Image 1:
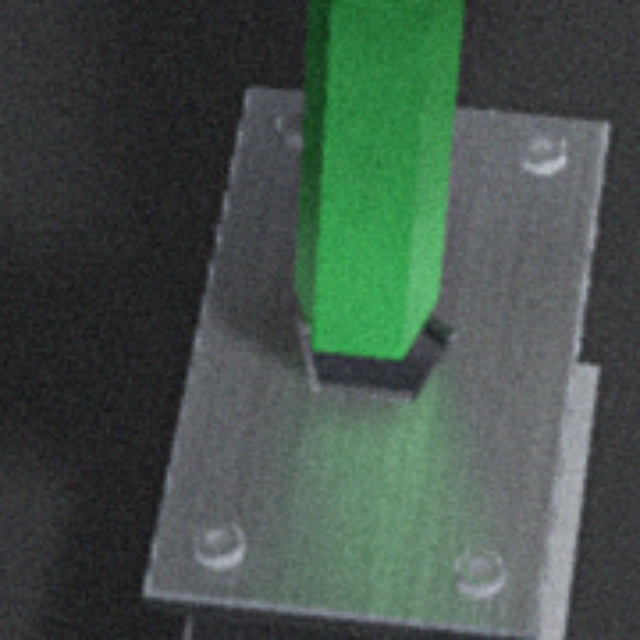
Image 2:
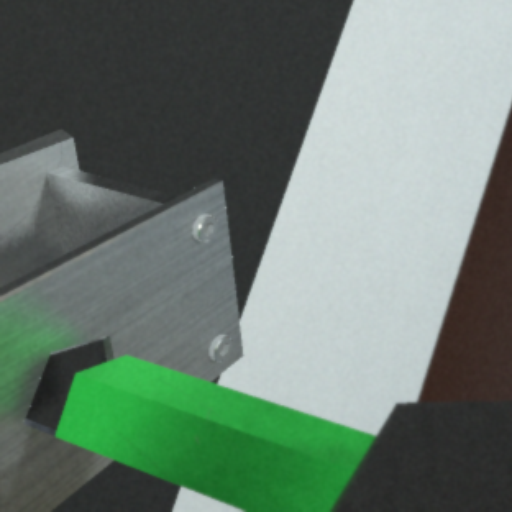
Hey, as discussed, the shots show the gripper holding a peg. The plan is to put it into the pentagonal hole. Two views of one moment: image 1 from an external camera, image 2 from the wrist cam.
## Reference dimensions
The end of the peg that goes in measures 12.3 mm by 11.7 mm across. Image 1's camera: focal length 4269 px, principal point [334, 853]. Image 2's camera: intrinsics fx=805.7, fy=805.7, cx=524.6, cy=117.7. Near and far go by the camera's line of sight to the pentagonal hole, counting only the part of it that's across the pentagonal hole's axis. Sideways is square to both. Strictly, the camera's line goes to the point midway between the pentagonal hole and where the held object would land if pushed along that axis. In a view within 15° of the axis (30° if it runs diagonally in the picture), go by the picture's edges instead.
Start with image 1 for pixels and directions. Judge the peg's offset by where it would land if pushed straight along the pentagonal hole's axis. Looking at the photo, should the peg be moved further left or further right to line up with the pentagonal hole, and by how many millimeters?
Further right, 0.8 mm

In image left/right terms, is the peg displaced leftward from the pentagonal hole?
Yes

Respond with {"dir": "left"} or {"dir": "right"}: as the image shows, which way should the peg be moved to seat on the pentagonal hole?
{"dir": "right"}

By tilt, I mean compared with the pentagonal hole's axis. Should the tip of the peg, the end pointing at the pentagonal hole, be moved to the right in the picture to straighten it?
Yes
